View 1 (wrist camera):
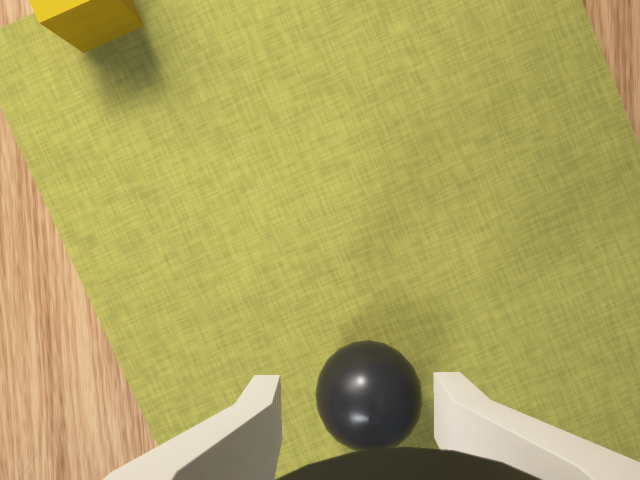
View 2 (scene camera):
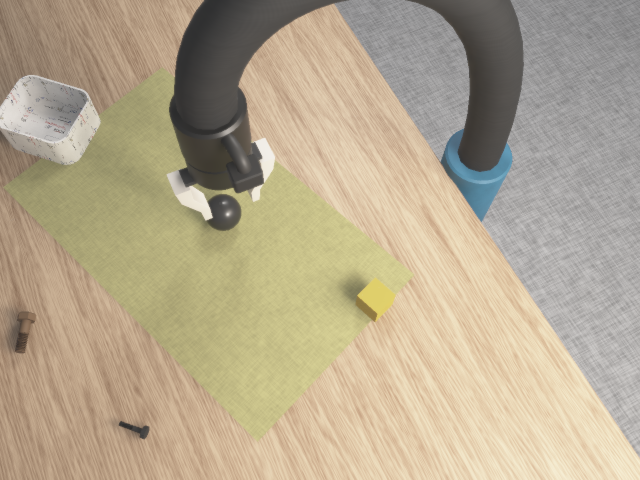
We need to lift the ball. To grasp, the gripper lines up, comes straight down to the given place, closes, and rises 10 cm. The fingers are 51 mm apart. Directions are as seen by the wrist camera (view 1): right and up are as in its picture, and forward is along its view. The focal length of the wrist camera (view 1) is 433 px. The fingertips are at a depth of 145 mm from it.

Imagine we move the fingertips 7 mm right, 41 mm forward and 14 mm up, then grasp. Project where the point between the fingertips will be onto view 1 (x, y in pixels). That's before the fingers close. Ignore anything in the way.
(366, 338)

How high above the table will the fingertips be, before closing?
29 mm

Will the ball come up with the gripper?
No.

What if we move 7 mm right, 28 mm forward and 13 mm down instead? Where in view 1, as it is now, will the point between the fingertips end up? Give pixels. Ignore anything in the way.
(367, 412)

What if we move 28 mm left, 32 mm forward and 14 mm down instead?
(281, 411)

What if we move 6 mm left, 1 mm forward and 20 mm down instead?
(338, 463)

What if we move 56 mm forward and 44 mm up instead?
(347, 266)
